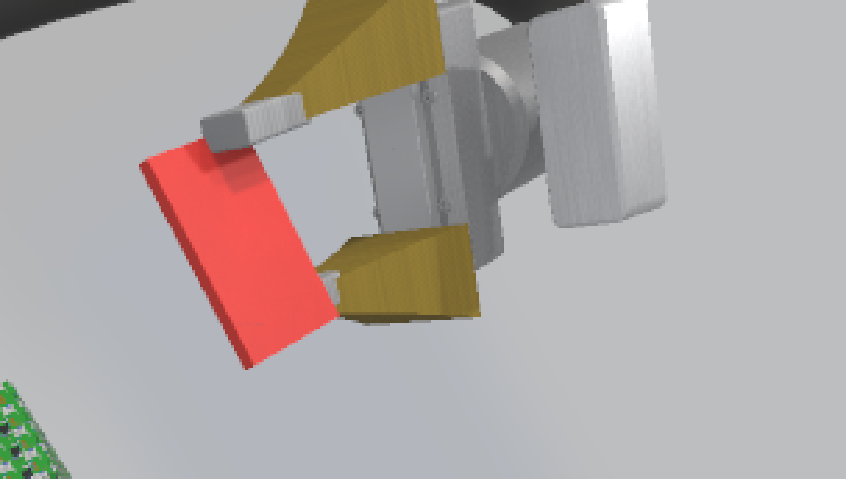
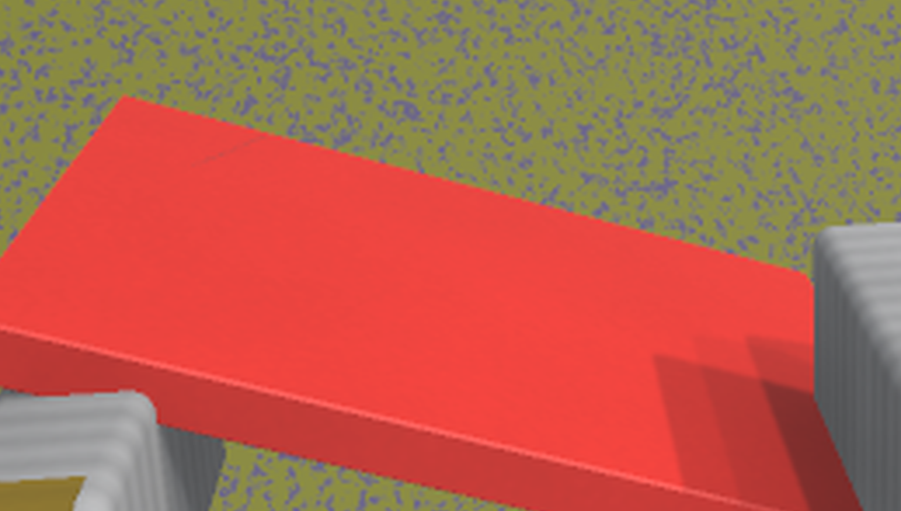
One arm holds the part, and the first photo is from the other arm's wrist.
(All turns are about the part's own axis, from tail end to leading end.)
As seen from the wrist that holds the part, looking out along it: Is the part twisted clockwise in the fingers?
yes
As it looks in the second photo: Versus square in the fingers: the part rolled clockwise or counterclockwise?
clockwise
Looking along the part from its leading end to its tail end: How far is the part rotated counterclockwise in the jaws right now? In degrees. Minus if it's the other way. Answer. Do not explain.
19
